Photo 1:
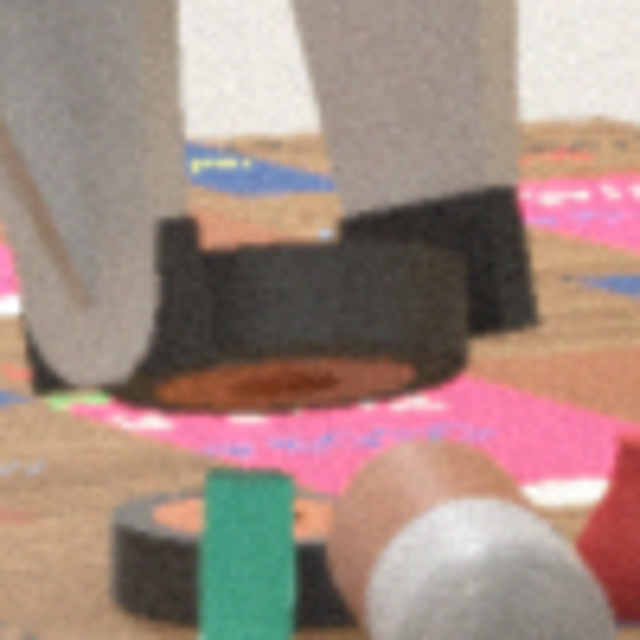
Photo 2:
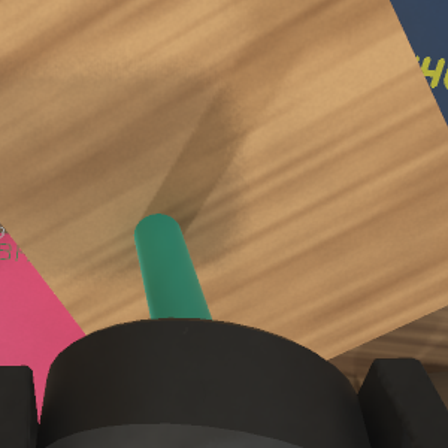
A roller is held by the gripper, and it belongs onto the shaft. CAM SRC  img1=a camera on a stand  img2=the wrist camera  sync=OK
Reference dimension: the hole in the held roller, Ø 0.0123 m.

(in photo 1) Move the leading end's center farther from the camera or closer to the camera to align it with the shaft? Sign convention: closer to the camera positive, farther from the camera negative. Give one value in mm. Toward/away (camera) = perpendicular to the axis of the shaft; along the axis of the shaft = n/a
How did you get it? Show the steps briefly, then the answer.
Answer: Photo 1: leading end at [286, 385], shaft at [250, 474]
Photo 2: leading end at [194, 397], shaft at [191, 359]
Let g be the gap along the axis, d the offset away from photo 1's camera, and s the offset to the right in photo 1
s ≈ 3.6 mm
In photo 1 it looks 9.6 mm out along the axis: 0.98 g + 0.18 d = 9.6
In photo 2 it looks -1.1 mm across the axis (right is positive): -0.82 d - 0.57 s = -1.1
Solving: g = 10.0 mm, d = -1.2 mm
Answer: -1.2
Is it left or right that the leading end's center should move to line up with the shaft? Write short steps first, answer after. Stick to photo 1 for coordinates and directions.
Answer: Leading end at [286, 385], shaft at [250, 474]
Gap along the axis ≈ 10.0 mm
Pushed straight on, it lands at [284, 477]
Its miss has a component of 34.1 px right
Scale that way ≈ 9.39 px/mm
Offset = 34.1 / 9.39 = 3.6 mm
Answer: left
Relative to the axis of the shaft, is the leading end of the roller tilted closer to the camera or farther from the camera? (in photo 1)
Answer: closer
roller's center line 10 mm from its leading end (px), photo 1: [279, 293]
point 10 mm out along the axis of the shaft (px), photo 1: [252, 382]
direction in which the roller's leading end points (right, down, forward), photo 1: [0.09, 0.98, -0.15]
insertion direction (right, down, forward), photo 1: [-0.04, 0.98, 0.18]
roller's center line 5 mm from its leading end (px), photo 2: [195, 438]
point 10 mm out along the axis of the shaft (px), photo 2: [207, 416]
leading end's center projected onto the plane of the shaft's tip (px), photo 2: [179, 342]
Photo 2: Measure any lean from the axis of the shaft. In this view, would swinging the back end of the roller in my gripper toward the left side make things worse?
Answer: Yes
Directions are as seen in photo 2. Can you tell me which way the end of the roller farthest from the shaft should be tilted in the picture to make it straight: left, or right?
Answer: Right
